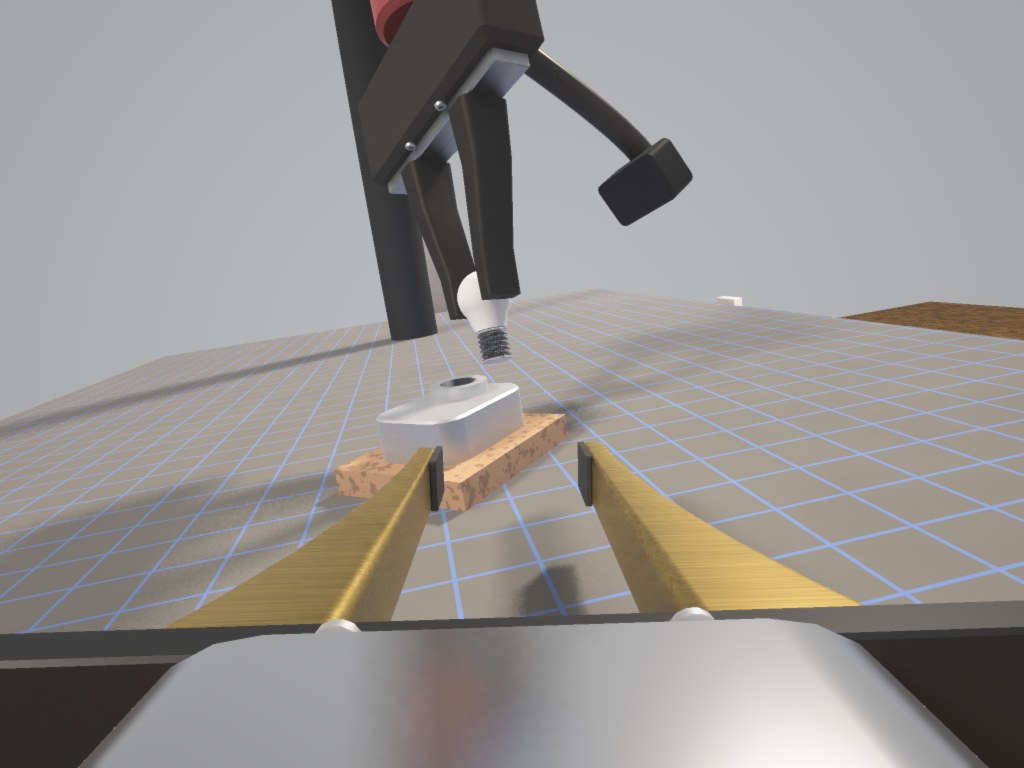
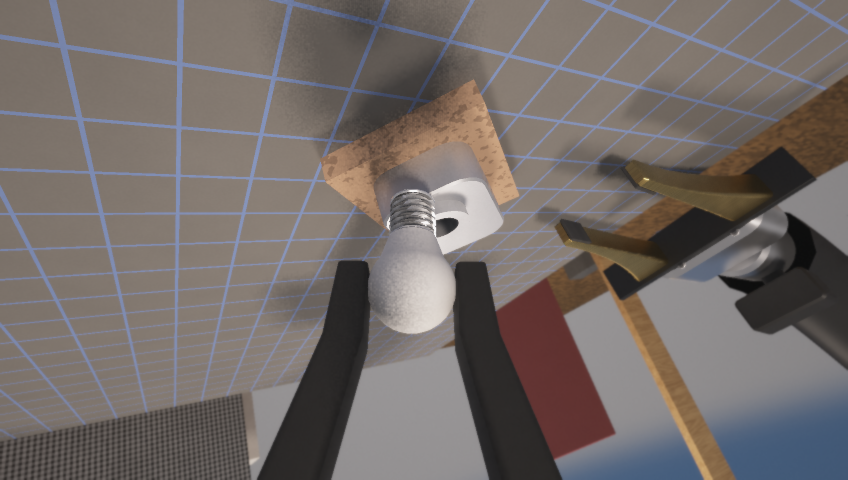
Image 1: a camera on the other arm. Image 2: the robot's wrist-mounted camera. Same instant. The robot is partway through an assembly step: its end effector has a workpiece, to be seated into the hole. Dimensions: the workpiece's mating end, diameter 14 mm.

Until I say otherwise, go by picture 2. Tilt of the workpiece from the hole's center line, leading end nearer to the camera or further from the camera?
Further

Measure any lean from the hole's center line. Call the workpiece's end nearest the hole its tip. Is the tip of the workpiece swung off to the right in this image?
Yes.

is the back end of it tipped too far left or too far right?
left

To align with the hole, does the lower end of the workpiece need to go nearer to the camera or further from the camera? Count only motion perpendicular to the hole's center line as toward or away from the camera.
Further

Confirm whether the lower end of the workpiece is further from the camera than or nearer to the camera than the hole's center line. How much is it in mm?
Nearer, 28.9 mm
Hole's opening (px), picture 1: [458, 382]
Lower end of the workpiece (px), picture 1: [497, 360]
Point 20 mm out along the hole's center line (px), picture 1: [450, 333]
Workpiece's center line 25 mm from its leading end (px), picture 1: [486, 306]
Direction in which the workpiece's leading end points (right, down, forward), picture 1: [0.20, 0.98, -0.09]
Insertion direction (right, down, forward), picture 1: [0.14, 0.97, 0.21]
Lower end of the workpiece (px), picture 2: [412, 201]
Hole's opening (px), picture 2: [439, 228]
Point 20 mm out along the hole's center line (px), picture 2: [456, 277]
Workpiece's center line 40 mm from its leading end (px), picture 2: [411, 326]
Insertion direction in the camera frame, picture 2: [-0.28, -0.87, 0.41]
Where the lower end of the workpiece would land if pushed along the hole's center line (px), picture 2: [410, 196]
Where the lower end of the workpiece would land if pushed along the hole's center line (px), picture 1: [498, 365]
